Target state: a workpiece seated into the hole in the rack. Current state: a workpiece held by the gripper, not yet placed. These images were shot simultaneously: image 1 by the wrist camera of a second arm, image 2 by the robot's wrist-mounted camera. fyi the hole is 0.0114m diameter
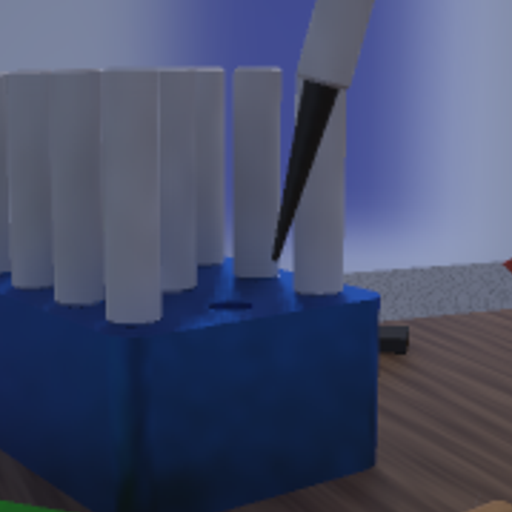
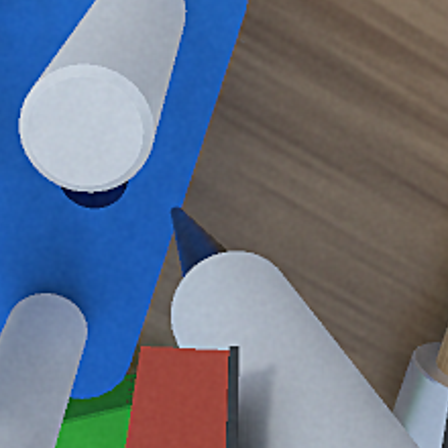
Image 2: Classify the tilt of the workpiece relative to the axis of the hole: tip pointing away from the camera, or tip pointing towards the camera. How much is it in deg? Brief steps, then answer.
Tip at (176, 212)
50 mm back along its center line: (240, 325)
If it were straight, that would be at (146, 395)
The difference has a component of 83.2 px towards the camera
At about 8.55 px/mm, that's 83.2 / 8.55 = 9.7 mm
Its rear end leans asin(9.7 / 50) = 11° that way, so its tip points away from the camera
Answer: away, 11 degrees
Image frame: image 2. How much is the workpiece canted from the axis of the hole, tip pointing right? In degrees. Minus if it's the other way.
-9
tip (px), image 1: (274, 260)
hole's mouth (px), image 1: (231, 306)
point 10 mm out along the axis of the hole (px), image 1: (231, 267)
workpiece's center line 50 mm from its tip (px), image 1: (327, 62)
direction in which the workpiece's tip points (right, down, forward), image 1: [-0.27, 0.94, 0.22]
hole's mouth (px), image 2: (93, 175)
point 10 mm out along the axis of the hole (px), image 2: (84, 198)
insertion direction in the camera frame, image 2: [-0.02, -0.28, 0.96]
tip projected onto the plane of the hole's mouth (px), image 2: (181, 181)
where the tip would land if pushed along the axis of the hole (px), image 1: (274, 313)
